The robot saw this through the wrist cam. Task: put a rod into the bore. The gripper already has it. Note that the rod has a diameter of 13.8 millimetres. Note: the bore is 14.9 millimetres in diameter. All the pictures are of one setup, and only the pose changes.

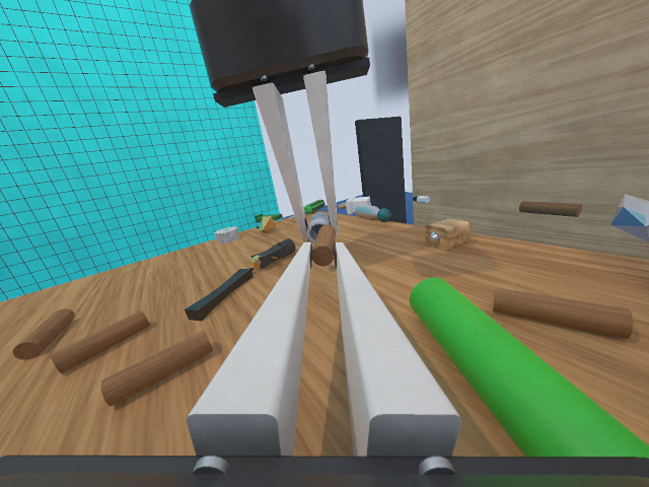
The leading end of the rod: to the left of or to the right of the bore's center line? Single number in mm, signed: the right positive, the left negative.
6.9
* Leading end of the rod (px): (327, 232)

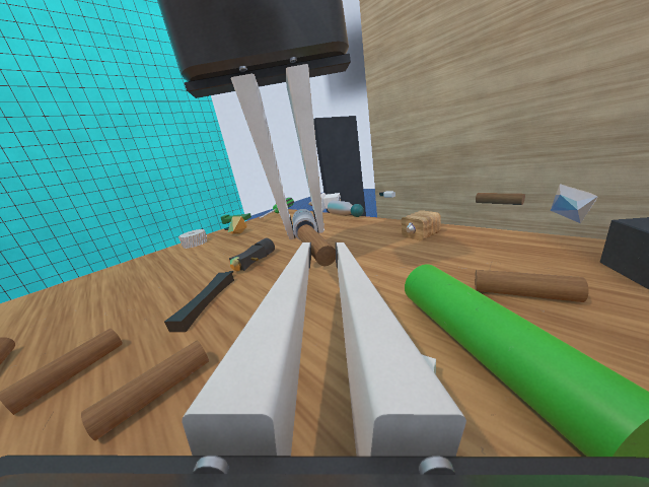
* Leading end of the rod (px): (305, 233)

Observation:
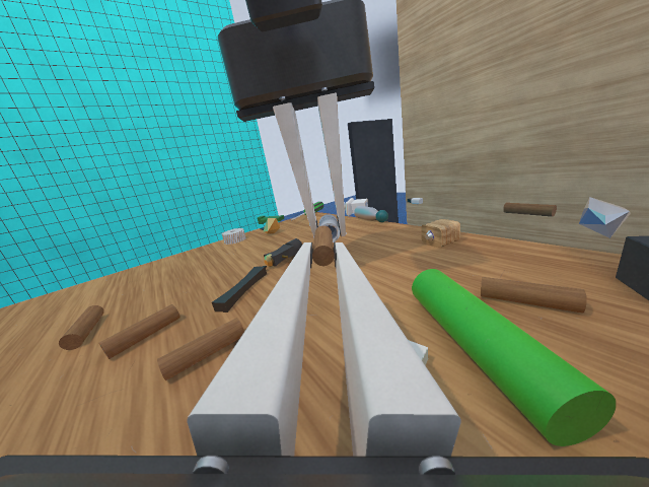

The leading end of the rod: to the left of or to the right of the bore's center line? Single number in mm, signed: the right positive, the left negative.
-5.2
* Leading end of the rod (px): (323, 233)

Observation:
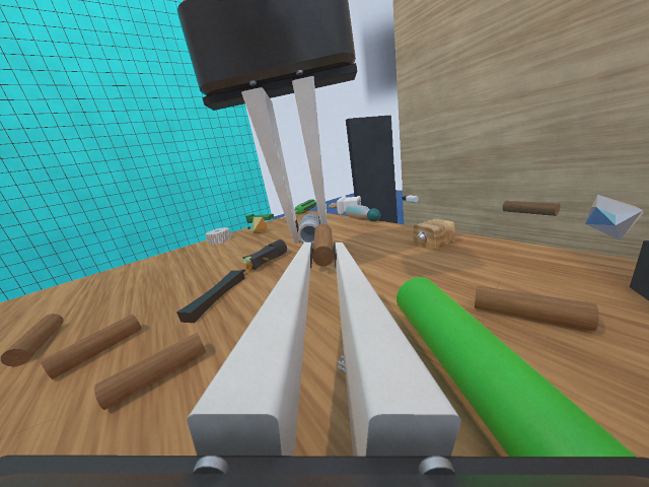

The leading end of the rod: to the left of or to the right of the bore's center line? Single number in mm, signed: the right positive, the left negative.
11.3
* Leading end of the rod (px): (323, 232)

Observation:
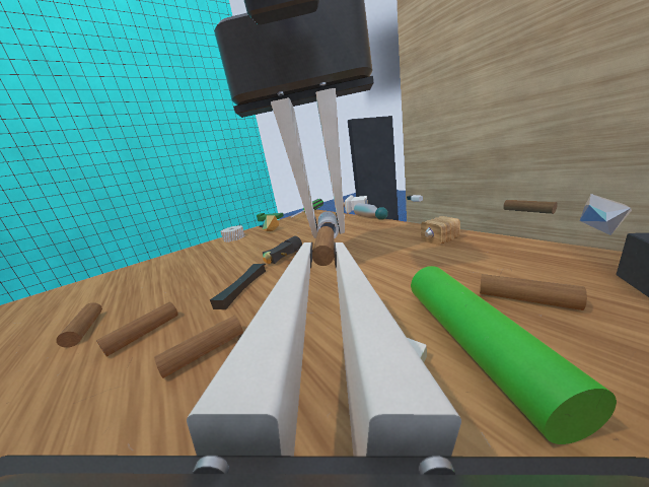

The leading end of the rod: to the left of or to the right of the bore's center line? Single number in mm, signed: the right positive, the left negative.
-2.2
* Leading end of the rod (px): (325, 234)
